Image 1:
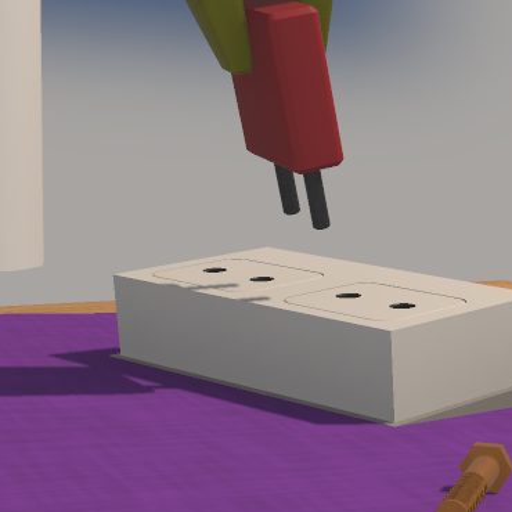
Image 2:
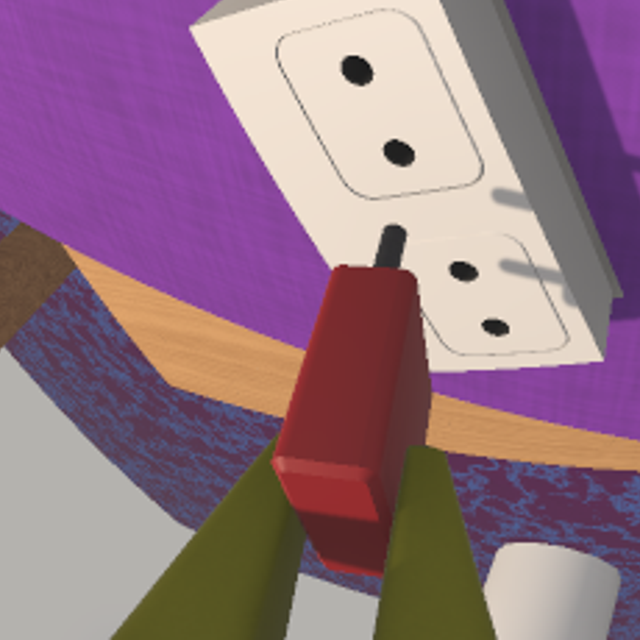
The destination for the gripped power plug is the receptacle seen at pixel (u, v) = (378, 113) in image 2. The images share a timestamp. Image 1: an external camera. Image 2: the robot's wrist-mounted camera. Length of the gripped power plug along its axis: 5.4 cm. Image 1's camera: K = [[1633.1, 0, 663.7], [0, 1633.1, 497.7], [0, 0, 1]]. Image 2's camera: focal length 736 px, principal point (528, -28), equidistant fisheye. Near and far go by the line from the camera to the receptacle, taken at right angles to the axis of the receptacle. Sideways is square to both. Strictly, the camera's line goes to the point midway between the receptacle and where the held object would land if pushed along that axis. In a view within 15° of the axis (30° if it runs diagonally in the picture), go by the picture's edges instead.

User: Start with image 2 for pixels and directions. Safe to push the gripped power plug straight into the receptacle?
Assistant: Not yet. Tilt the gripped power plug's rear end 7 degrees left and 7 degrees farther from the camera, pivoting on its tip. Twist it 20 degrees counterclockwise, as seen from its rear end. Shift the gripped power plug 16.8 mm left and 16.7 mm closer to the camera. Then slide it straight in.
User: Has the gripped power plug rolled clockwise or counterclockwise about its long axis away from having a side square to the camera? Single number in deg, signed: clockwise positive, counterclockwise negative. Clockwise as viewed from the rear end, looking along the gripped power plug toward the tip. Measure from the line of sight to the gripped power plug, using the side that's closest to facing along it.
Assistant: -15
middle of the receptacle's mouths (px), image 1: (375, 300)
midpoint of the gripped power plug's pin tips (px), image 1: (306, 220)
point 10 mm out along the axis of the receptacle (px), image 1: (373, 261)
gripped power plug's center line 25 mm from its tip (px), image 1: (288, 123)
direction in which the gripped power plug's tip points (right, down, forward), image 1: [0.09, 0.89, 0.45]
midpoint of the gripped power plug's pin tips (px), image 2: (400, 269)
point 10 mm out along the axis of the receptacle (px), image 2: (359, 144)
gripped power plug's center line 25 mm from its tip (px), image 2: (377, 374)
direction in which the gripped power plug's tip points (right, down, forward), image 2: [0.01, -0.35, 0.94]
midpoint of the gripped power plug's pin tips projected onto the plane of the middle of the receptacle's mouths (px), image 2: (427, 208)
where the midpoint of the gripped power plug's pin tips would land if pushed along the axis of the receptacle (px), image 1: (310, 288)
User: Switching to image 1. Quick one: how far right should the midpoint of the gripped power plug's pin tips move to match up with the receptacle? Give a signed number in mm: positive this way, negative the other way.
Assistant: 16.0
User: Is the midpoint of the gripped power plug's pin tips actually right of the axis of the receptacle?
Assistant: no
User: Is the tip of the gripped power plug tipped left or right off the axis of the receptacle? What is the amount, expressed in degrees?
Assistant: 7 degrees right
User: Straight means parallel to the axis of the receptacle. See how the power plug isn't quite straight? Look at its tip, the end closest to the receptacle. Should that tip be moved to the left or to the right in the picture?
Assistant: Left
